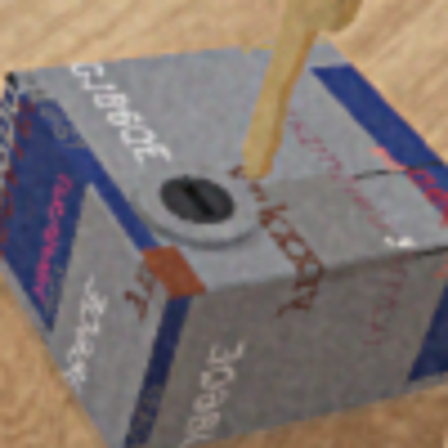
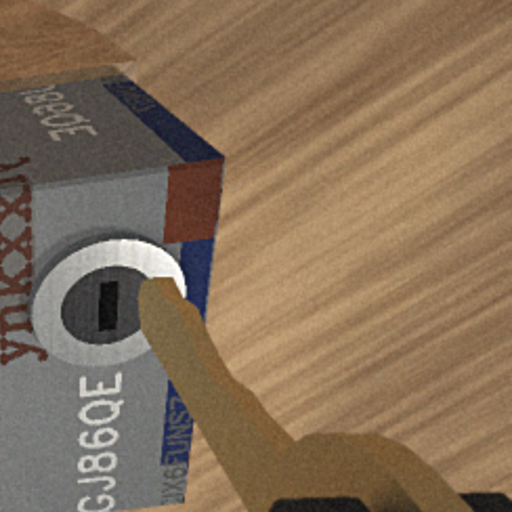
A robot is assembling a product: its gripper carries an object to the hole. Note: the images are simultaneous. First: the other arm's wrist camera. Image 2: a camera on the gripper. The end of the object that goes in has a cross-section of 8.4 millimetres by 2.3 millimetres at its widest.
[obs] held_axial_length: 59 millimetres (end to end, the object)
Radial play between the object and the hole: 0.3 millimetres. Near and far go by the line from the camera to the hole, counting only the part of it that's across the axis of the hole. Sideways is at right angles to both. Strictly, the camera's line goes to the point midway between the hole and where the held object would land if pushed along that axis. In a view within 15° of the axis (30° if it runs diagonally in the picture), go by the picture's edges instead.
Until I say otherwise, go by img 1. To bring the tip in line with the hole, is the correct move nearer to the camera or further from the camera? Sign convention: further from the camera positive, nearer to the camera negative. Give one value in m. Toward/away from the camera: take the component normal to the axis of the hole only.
0.0098

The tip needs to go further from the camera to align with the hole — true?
Yes

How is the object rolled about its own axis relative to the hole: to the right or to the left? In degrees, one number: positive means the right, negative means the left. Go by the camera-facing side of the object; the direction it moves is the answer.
-8

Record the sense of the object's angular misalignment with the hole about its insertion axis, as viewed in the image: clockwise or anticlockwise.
clockwise

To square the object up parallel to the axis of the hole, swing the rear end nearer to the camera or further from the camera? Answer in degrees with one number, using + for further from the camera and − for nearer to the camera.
-1

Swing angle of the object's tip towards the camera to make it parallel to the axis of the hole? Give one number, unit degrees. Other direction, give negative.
-1

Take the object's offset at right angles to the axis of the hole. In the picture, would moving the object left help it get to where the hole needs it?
Yes

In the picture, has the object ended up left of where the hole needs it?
No
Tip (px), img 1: [252, 176]
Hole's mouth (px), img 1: [197, 199]
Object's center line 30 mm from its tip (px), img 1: [299, 30]
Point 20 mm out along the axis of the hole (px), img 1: [222, 111]
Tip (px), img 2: [148, 289]
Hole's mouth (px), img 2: [108, 306]
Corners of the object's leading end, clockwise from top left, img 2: [141, 280], [159, 280], [155, 297], [137, 297]
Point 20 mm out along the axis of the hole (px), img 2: [159, 391]
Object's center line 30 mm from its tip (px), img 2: [264, 464]
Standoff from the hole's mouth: 0.0152 m
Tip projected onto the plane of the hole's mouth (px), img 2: [109, 233]
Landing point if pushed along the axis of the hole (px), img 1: [232, 243]
